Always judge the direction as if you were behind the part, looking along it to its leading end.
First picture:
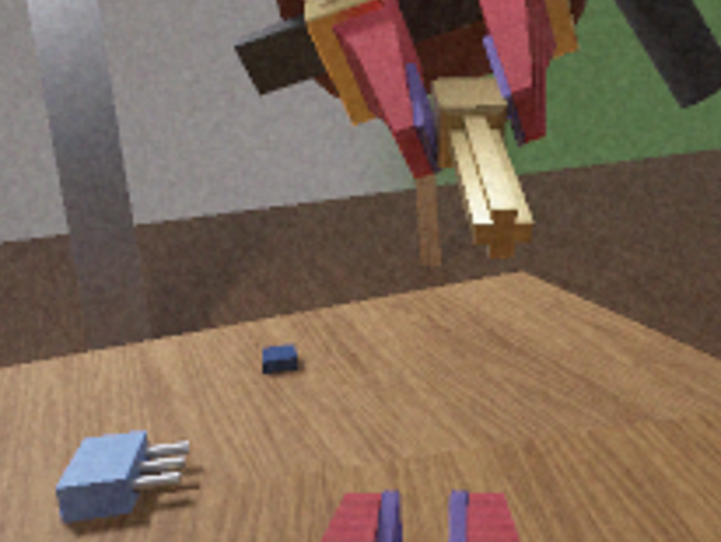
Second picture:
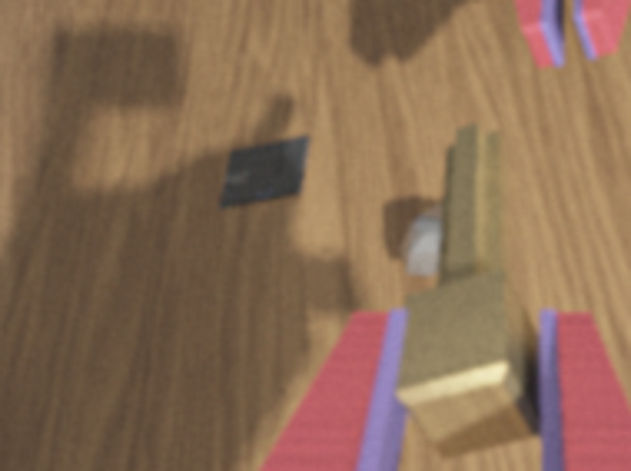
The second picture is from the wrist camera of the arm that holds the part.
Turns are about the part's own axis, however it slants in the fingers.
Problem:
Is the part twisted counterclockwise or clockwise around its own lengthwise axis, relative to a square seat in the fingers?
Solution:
Counterclockwise
